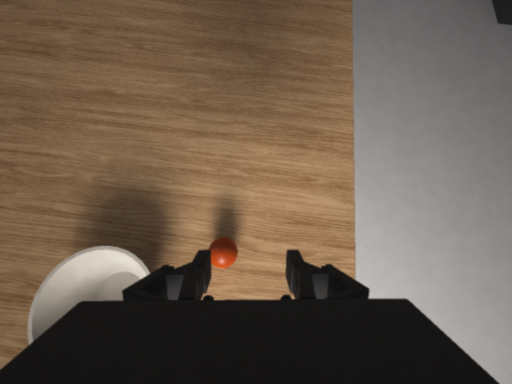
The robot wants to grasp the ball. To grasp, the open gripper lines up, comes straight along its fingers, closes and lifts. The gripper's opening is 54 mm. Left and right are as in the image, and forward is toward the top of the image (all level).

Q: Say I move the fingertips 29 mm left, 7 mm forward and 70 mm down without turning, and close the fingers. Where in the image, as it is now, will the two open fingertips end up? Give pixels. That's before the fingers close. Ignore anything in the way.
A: (197, 249) and (247, 249)

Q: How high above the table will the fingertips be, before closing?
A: 16 mm

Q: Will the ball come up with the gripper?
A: Yes.

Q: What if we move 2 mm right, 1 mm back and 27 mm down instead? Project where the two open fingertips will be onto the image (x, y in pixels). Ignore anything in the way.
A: (220, 261) and (282, 261)

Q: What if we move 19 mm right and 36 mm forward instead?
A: (238, 214) and (308, 214)

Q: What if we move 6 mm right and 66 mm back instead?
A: (215, 373) and (299, 371)

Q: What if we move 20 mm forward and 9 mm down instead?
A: (215, 235) and (282, 235)

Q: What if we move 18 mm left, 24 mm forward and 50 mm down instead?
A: (204, 233) and (258, 233)

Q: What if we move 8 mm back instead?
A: (210, 275) and (286, 274)

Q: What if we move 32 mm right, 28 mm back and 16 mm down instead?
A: (254, 299) and (324, 298)
